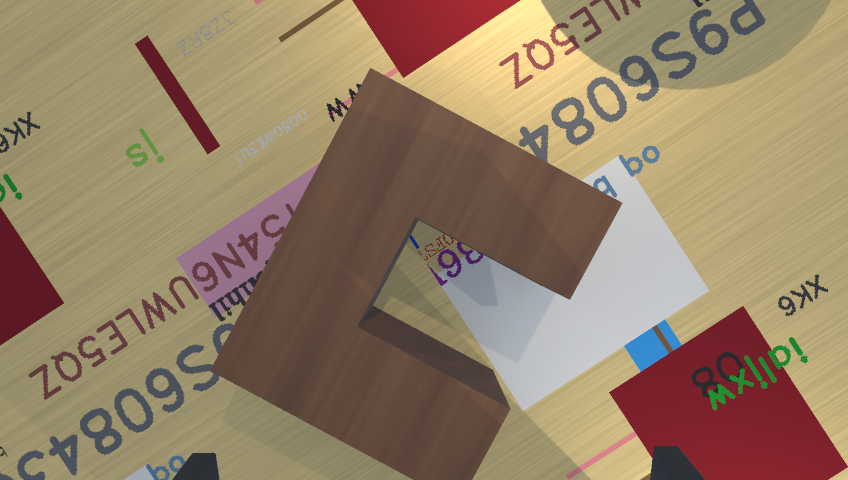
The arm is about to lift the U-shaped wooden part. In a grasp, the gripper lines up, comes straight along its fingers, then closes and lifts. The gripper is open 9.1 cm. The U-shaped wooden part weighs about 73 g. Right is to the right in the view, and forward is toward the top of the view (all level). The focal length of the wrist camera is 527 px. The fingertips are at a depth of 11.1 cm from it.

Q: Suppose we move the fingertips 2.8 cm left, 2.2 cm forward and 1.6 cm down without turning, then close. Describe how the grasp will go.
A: It's held firmly, and lifts cleanly.

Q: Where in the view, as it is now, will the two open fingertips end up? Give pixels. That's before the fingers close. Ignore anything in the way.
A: (129, 354) and (504, 348)

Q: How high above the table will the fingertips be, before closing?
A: 2.2 cm

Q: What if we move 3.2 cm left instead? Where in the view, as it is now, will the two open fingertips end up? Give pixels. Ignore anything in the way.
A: (71, 477) and (500, 471)
